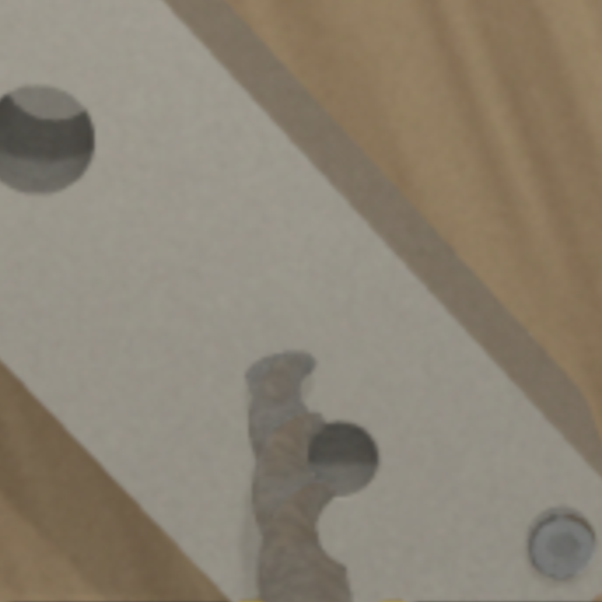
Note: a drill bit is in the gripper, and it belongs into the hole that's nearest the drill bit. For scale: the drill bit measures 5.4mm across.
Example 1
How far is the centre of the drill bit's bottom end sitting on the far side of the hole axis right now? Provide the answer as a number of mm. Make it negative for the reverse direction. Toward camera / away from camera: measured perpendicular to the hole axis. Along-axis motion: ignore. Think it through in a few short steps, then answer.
Leading end at [280, 368], hole at [338, 460]
Gap along the axis ≈ 2.4 mm
Pushed straight in, it lands at [280, 356]
Its miss has a component of 109.5 px toward the camera
Scale that way ≈ 12.51 px/mm
Offset = 109.5 / 12.51 = 8.8 mm
Answer: -8.8
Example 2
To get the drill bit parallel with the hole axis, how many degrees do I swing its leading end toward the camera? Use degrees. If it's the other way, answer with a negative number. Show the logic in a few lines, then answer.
If it were straight, the drill bit would be seen about 22° from end-on
It's seen about 17° from end-on
Its rear end leans 22 - 17 = 5° toward the camera, so its leading end points away from the camera
Answer: +5
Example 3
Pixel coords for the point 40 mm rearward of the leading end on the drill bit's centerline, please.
[302, 576]
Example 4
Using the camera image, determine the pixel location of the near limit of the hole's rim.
[335, 423]
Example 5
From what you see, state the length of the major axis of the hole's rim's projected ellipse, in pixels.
79 px
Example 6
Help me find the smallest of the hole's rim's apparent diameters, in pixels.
74 px
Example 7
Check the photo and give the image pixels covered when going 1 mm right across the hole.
13.1
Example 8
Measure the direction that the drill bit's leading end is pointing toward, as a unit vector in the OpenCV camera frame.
[-0.05, -0.07, 1.00]
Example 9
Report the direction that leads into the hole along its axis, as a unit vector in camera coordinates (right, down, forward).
[-0.04, -0.15, 0.99]
